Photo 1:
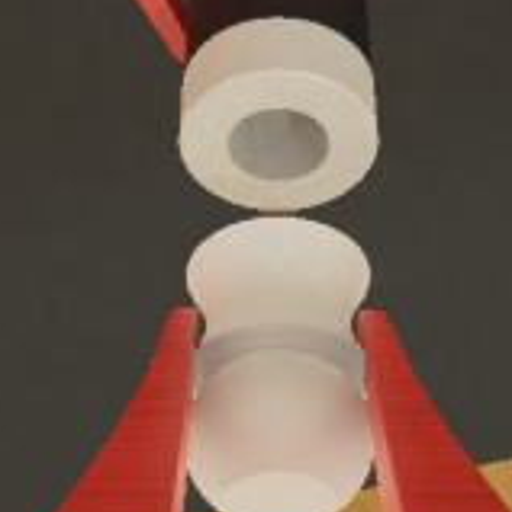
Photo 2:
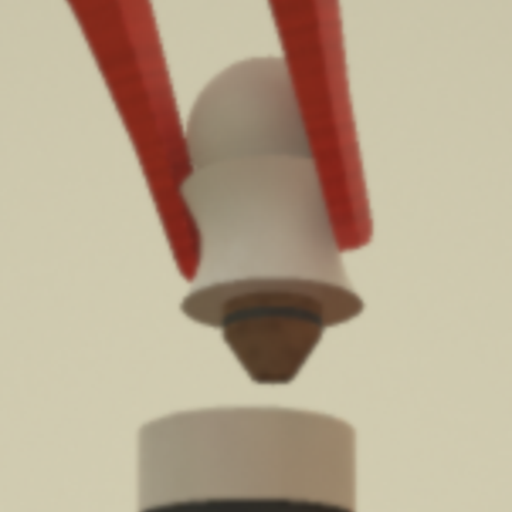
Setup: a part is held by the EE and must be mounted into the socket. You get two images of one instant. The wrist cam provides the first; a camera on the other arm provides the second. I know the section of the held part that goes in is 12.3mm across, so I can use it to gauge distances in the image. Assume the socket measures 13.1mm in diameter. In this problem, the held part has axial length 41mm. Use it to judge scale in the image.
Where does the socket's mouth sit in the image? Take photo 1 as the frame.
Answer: (278, 145)

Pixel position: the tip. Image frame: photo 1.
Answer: (278, 222)

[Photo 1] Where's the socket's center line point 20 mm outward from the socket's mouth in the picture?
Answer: (279, 264)

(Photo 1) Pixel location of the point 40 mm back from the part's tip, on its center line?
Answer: (279, 495)

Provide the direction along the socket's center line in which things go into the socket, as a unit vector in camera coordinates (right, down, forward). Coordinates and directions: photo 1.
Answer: [0.01, -0.78, 0.63]

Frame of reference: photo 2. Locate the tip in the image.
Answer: (272, 379)

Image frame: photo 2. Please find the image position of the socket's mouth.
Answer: (246, 430)

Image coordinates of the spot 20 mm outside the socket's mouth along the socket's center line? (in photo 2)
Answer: (245, 269)

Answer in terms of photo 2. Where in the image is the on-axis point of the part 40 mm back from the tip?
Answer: (269, 85)

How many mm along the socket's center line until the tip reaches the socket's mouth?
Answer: 8 mm

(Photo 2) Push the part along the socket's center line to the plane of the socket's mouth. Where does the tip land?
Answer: (273, 440)

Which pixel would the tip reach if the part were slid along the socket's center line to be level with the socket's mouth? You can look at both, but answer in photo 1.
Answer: (277, 179)

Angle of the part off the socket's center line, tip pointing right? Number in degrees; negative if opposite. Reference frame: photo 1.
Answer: 0

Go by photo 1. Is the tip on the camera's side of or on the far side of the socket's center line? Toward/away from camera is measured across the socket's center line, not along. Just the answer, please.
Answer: Far side

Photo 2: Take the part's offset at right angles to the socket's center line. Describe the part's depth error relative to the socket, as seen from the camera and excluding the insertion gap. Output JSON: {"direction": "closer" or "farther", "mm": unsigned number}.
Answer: {"direction": "farther", "mm": 5}

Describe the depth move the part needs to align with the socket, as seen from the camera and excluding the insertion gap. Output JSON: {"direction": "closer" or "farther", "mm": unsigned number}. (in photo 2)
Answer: {"direction": "closer", "mm": 5}
